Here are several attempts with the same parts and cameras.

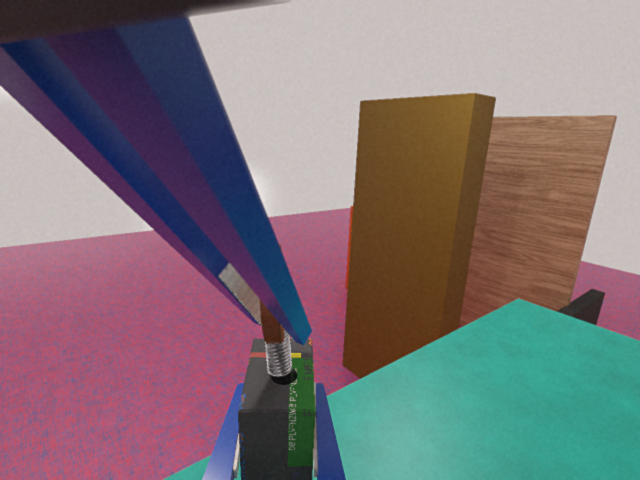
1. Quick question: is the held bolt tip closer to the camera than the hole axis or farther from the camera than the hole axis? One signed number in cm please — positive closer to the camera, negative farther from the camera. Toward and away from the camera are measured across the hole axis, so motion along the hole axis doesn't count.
-0.22

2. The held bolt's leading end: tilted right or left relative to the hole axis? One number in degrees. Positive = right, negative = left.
4

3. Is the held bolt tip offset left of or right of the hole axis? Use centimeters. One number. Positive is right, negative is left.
-0.14

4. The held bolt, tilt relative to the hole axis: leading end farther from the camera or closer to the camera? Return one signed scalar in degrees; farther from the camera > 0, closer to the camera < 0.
-3
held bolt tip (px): [279, 369]
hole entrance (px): [284, 375]
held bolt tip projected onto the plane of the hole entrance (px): [279, 370]
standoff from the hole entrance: 0.05 cm

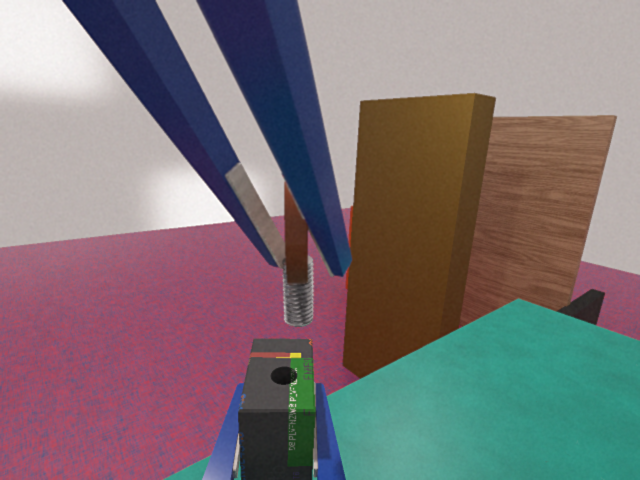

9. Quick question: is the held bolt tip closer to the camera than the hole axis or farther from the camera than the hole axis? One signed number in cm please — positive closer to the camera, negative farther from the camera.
0.95

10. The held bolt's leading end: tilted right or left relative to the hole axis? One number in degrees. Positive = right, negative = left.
2

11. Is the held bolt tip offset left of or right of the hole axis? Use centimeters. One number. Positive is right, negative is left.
0.40

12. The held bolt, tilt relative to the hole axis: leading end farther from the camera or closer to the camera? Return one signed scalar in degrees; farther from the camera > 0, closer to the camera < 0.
1
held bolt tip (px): [298, 319]
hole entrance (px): [284, 375]
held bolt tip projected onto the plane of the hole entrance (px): [296, 397]
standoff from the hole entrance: 2.66 cm

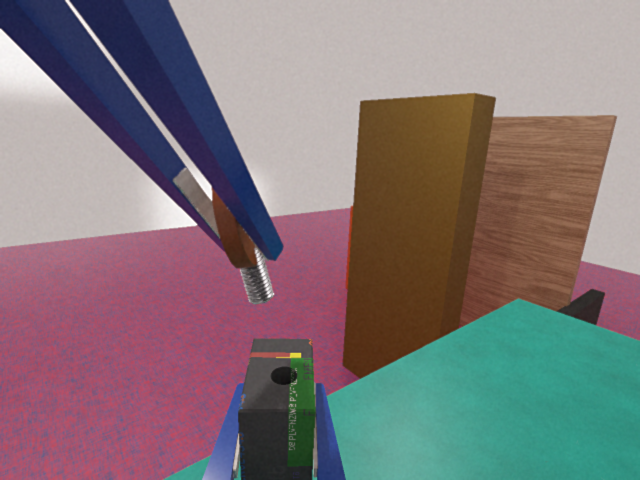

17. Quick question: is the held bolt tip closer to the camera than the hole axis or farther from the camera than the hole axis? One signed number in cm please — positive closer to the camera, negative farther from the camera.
-0.67

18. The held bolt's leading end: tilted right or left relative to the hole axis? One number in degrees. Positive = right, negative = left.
13

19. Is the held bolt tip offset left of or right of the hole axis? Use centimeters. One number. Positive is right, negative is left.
-0.70

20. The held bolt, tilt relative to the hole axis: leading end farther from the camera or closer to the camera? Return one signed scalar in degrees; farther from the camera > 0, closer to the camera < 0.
2
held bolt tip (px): [261, 297]
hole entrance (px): [284, 375]
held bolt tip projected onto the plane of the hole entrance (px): [262, 362]
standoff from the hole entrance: 2.44 cm

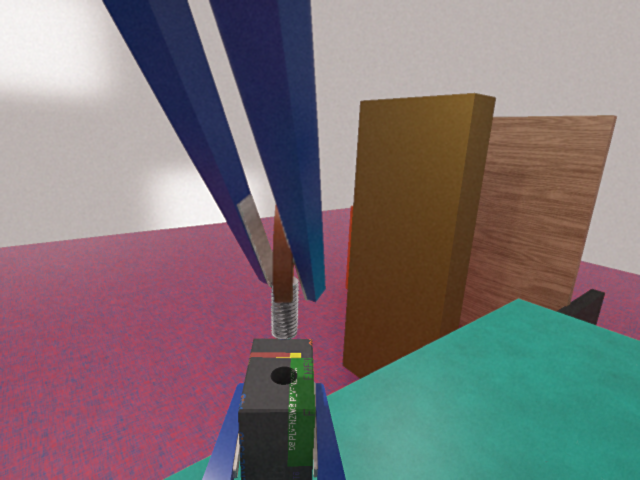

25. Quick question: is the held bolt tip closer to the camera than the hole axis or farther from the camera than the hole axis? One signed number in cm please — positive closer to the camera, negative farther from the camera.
0.00

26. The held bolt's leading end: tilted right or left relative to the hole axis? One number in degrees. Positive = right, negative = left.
0

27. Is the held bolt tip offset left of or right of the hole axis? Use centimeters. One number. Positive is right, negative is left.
0.00

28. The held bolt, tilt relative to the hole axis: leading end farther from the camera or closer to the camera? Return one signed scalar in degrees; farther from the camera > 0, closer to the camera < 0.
0
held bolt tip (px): [284, 332]
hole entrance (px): [284, 375]
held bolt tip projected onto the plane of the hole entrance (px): [284, 375]
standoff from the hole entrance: 1.59 cm

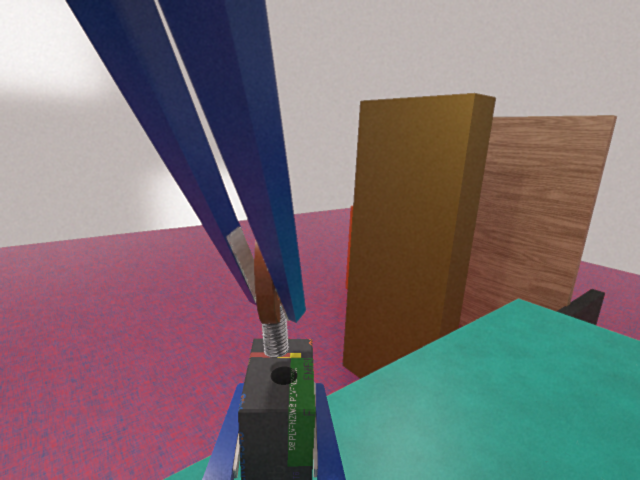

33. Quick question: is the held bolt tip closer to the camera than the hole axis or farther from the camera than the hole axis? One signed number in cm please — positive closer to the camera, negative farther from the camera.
-0.48

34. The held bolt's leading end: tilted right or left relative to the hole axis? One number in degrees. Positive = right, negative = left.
4

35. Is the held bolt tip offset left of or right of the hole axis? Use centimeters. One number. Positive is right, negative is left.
-0.25

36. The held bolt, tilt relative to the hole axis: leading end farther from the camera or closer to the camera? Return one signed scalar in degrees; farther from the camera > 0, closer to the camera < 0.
-2
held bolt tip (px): [276, 351]
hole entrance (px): [284, 375]
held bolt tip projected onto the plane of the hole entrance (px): [276, 365]
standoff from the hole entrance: 0.57 cm

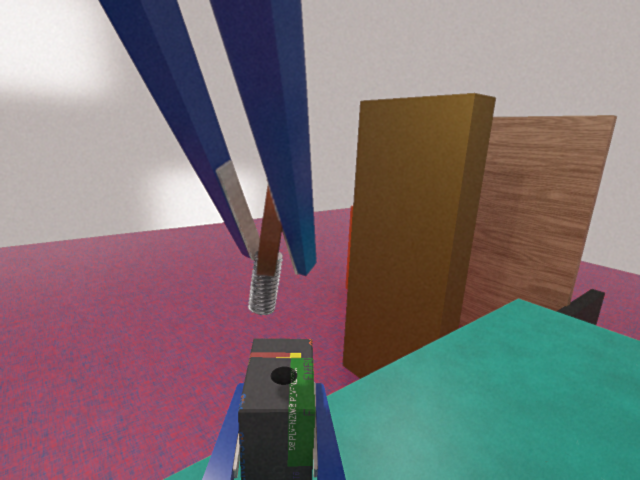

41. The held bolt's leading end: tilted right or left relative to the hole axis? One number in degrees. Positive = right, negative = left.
-7

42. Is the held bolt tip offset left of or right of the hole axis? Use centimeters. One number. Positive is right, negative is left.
-0.68

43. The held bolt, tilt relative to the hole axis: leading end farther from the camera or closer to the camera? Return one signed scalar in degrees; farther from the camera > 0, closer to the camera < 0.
2
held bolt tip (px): [261, 308]
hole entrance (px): [284, 375]
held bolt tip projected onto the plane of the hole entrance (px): [262, 375]
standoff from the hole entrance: 2.42 cm

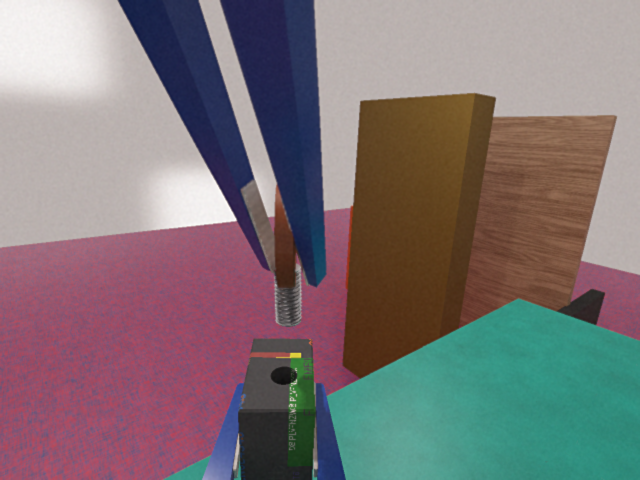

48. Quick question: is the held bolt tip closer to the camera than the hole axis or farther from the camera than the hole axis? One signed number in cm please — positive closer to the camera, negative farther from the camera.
-0.16

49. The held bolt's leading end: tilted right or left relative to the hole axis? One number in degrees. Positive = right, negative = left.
2

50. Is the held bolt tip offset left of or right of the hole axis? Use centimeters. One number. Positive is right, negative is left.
0.12

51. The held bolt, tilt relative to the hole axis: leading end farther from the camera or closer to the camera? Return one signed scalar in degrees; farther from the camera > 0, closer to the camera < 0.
-1
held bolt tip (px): [288, 320]
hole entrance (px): [284, 375]
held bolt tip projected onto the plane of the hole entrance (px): [287, 371]
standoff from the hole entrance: 1.92 cm
